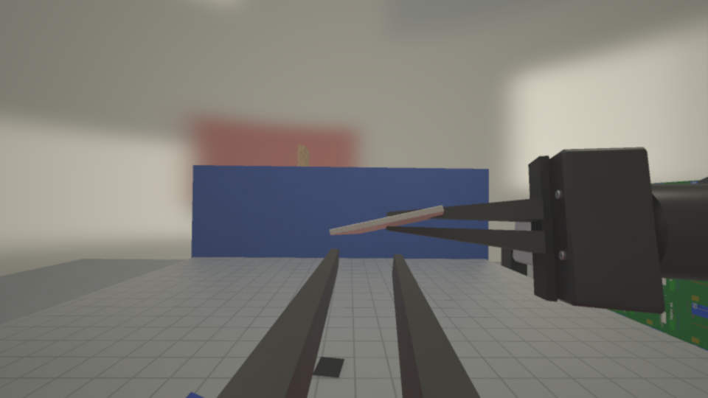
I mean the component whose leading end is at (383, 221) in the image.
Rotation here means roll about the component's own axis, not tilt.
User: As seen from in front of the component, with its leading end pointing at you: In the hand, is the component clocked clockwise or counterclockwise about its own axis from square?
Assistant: Counterclockwise

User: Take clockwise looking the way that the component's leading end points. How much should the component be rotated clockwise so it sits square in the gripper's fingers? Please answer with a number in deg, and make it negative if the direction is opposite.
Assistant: -13.5
